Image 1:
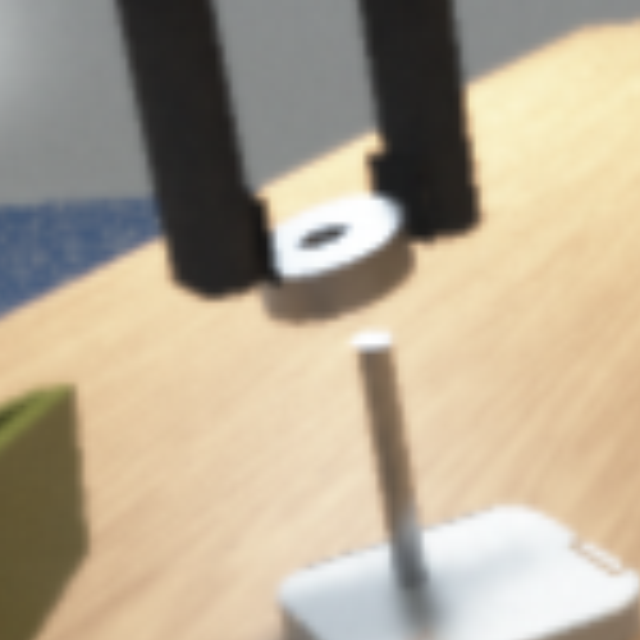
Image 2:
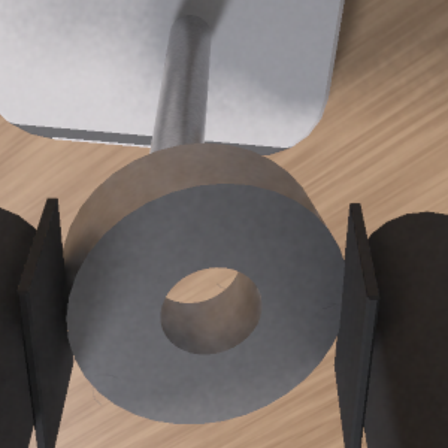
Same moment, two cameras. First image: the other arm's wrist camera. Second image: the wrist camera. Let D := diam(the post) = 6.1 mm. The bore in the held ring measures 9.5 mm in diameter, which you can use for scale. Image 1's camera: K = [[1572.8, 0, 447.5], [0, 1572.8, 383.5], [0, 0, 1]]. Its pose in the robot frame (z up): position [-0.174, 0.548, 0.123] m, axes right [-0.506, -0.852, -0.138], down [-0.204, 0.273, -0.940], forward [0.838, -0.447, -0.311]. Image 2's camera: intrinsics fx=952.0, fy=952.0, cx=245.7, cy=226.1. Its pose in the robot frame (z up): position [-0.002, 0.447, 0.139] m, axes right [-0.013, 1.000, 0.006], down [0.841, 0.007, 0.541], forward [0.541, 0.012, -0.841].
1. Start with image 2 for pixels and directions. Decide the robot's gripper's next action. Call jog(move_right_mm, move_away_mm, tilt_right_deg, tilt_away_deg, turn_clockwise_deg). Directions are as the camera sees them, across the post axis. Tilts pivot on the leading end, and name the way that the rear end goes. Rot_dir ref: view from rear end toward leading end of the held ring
jog(-2.9, -2.7, -12, 5, 0)
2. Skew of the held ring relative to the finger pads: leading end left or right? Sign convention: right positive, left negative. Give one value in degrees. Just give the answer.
-13
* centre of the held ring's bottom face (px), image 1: (341, 284)
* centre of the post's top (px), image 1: (373, 340)
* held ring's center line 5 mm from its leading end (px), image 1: (331, 257)
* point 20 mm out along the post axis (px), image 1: (353, 221)
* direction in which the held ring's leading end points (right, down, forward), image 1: [0.29, 0.84, 0.45]
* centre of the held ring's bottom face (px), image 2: (194, 262)
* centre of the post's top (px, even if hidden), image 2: (172, 187)
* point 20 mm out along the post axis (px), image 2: (159, 301)
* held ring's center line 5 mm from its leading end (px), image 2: (203, 289)
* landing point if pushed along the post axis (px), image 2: (198, 211)
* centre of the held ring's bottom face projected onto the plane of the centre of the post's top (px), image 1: (350, 341)
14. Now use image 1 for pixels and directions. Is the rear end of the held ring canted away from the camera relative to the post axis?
no
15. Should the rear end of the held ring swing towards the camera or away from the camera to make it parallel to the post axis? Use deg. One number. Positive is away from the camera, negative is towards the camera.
9
